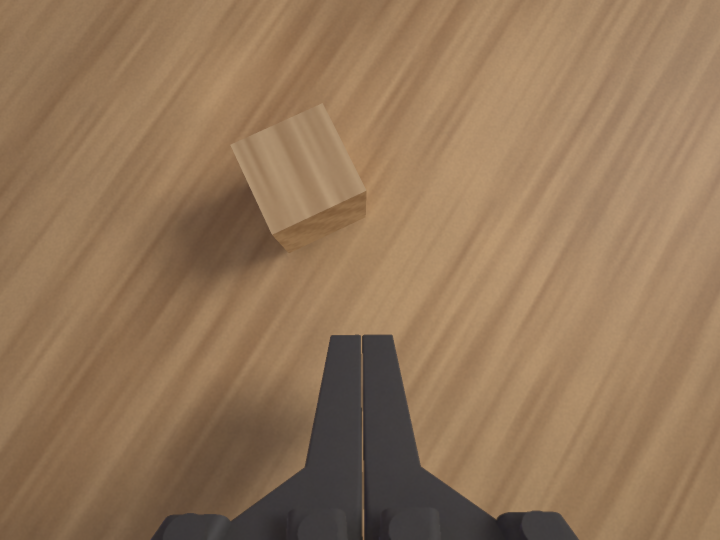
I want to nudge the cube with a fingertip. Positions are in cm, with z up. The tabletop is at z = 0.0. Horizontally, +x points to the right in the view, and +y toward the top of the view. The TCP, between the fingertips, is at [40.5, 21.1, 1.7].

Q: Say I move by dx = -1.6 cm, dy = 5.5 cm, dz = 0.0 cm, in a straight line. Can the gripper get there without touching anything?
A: No.
